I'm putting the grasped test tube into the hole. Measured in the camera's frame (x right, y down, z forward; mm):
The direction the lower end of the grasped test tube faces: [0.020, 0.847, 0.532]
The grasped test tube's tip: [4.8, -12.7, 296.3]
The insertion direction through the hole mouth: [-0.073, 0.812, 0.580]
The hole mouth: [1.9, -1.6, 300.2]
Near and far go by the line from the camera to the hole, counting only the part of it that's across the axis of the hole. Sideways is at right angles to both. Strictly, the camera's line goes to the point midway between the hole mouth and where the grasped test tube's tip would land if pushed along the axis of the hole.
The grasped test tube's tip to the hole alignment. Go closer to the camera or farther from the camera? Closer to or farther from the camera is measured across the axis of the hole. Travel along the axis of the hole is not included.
closer
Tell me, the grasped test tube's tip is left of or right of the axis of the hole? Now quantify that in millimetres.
2 mm right
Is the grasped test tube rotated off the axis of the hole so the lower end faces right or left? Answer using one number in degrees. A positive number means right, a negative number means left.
5.5
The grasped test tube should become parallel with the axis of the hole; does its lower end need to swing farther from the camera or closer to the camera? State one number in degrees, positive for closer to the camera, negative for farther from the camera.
-3.1
